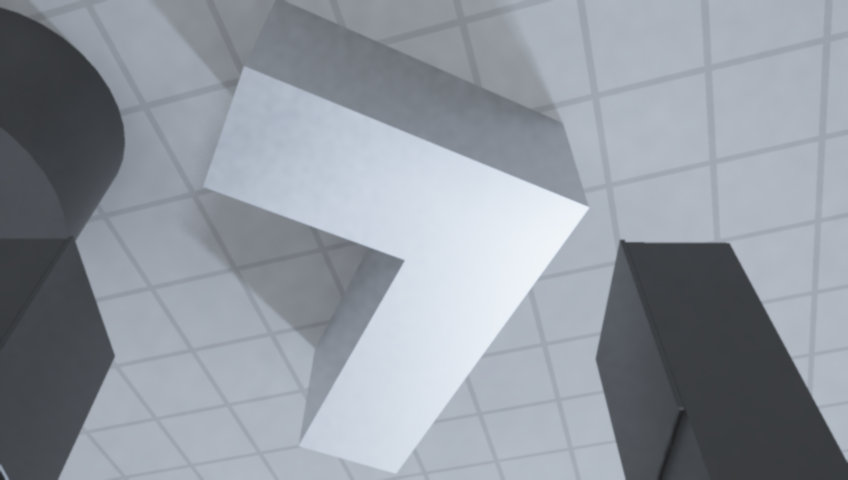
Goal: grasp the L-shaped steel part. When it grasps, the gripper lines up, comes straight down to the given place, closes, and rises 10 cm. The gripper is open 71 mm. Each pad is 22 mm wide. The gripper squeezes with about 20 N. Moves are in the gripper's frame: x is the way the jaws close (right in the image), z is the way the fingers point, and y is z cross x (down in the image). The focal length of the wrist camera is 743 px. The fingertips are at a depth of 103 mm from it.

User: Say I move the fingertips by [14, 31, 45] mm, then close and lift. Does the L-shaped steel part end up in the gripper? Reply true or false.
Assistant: true

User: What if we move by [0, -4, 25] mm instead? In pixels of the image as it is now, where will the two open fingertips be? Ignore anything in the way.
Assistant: [144, 179] and [580, 182]

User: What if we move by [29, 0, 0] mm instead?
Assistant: [302, 300] and [813, 303]
